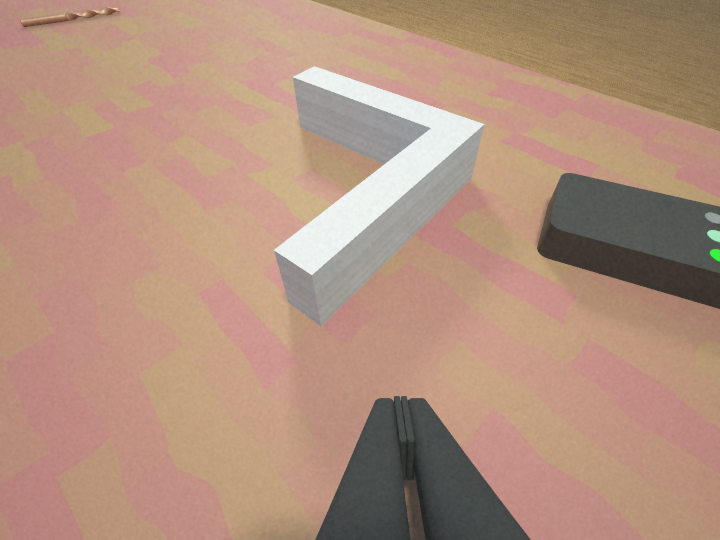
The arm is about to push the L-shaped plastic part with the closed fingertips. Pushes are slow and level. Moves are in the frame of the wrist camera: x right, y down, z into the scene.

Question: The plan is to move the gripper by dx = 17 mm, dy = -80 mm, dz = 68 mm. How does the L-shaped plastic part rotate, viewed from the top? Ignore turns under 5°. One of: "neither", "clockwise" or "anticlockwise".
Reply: neither

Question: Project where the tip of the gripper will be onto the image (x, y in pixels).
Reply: [419, 200]

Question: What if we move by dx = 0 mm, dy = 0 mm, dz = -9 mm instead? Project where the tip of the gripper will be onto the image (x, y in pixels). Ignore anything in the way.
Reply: [403, 425]
